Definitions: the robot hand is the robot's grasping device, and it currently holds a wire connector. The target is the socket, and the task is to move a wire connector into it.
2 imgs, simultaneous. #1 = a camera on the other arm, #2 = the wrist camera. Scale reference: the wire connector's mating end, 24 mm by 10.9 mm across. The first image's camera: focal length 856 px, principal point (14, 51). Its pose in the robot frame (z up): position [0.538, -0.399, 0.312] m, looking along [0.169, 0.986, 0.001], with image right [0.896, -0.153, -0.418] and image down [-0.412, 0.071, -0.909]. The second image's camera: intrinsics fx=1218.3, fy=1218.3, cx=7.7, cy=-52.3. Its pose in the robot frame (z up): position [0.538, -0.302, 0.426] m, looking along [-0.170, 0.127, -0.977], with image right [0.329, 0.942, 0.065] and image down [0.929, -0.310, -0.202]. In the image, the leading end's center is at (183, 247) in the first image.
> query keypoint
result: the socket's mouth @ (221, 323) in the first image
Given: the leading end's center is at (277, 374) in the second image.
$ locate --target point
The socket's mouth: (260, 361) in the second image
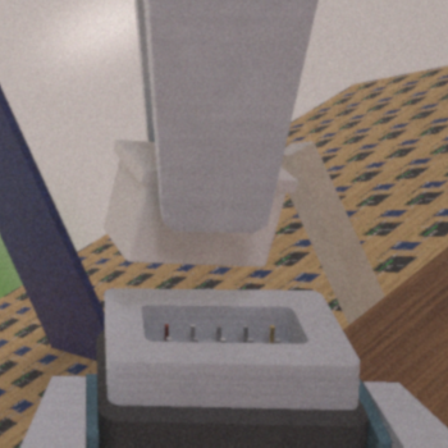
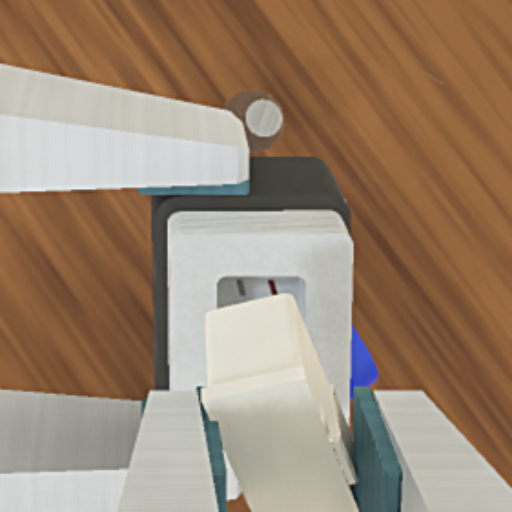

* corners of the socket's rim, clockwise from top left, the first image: (140, 305), (292, 306), (310, 344), (145, 341)
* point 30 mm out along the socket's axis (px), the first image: (224, 142)
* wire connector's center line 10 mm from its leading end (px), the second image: (284, 439)
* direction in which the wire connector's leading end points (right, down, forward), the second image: [0.11, -0.42, 0.90]
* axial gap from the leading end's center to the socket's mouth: 12.8 mm
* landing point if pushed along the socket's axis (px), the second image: (262, 320)
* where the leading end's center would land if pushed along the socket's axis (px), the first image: (183, 322)
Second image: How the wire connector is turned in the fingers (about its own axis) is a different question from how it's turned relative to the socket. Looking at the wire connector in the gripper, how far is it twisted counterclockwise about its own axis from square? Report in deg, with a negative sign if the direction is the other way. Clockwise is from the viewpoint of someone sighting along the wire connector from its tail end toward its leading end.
19.7
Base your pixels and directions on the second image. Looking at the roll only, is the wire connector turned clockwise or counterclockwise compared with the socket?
counterclockwise
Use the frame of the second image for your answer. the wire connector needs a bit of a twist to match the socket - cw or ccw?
cw
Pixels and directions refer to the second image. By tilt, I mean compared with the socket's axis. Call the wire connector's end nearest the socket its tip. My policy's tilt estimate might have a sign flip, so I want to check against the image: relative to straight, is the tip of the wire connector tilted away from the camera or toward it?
The tip is tilted toward the camera.
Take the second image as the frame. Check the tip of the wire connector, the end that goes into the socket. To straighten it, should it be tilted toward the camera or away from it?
Away from it
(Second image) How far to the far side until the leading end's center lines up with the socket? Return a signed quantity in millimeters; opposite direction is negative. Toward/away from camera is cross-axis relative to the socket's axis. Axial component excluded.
5.8
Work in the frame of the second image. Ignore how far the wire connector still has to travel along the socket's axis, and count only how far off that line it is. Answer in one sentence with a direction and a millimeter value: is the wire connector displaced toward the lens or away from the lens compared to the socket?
It is displaced 5.8 mm toward the lens.
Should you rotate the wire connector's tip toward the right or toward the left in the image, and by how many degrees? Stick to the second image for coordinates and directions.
Toward the left, 6.1°
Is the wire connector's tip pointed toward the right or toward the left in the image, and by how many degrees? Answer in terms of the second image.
Toward the right, 6.1°
